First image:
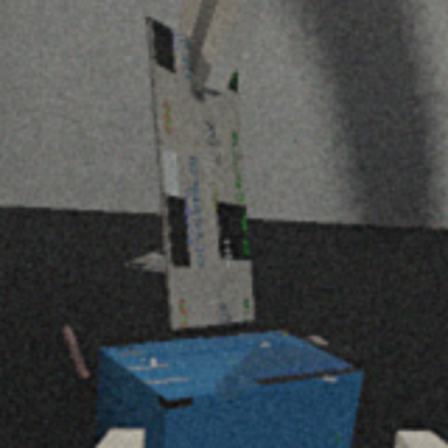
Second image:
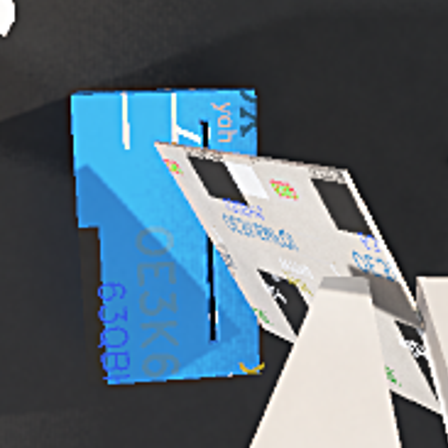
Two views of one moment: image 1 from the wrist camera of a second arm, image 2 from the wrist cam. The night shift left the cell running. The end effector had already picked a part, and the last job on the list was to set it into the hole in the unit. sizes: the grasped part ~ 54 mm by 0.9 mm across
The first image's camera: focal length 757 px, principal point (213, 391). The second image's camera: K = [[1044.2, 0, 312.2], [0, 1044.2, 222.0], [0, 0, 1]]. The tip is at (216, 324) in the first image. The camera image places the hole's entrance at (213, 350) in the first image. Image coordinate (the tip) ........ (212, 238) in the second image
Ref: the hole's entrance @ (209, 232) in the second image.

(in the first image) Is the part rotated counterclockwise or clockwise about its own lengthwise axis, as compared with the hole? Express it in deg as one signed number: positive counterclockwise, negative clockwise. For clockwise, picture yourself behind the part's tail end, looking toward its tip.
29

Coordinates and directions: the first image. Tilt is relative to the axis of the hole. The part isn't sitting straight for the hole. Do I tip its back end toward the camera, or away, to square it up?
Toward

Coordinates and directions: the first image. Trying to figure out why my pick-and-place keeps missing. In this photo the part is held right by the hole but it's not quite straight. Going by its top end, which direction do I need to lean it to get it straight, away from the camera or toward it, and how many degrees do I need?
Toward the camera, 15°

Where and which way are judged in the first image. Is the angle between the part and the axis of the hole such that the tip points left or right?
Right

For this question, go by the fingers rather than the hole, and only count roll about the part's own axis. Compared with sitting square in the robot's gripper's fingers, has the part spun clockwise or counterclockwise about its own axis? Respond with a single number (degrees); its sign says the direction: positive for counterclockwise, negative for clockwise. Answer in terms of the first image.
32
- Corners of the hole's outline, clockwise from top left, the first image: (139, 357), (277, 342), (279, 343), (141, 359)
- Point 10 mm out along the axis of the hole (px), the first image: (216, 320)
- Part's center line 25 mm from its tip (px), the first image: (210, 244)
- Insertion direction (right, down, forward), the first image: [-0.10, 0.93, 0.37]
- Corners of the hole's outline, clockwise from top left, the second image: (202, 125), (208, 124), (216, 336), (211, 337)
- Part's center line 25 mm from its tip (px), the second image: (257, 253)
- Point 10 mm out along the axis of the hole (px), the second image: (213, 239)
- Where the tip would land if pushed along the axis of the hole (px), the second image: (209, 232)
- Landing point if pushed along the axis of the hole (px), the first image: (213, 350)
